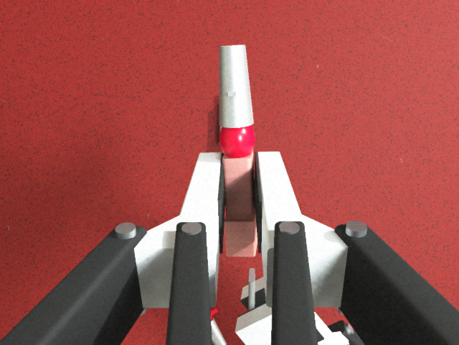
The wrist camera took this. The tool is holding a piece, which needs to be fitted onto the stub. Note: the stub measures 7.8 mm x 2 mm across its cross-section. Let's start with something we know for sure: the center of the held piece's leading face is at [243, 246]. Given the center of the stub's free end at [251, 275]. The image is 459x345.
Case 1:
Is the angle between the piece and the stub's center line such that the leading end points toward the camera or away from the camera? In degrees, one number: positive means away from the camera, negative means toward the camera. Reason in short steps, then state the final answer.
If it were straight, the piece would be seen about 54° from end-on
It's seen about 63° from end-on
Its tail end leans 63 - 54 = 9° away from the camera, so its leading end points toward the camera
=> -9
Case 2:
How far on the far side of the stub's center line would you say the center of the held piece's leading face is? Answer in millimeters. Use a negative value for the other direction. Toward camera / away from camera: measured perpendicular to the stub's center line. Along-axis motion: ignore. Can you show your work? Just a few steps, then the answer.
Leading end at [243, 246], stub at [251, 275]
Gap along the axis ≈ 11.9 mm
Pushed straight on, it lands at [243, 273]
Its miss has a component of 1.8 px away from the camera
Scale that way ≈ 1.84 px/mm
Offset = 1.8 / 1.84 = 1.0 mm
=> 1.0
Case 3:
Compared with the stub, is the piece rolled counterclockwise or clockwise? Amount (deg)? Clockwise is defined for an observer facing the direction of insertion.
2° clockwise
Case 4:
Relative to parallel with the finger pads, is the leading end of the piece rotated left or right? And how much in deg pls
2° right
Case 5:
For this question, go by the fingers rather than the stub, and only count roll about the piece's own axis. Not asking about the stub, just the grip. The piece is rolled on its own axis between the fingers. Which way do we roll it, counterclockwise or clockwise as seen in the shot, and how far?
Counterclockwise, 7°
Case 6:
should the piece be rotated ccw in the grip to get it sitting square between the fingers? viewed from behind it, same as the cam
yes
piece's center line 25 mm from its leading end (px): [239, 177]
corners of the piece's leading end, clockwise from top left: [232, 236], [258, 236], [255, 257], [226, 257]
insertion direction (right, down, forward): [0.02, 0.90, 0.44]
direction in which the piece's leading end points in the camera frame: [0.06, 0.95, 0.30]
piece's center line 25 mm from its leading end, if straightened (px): [242, 182]
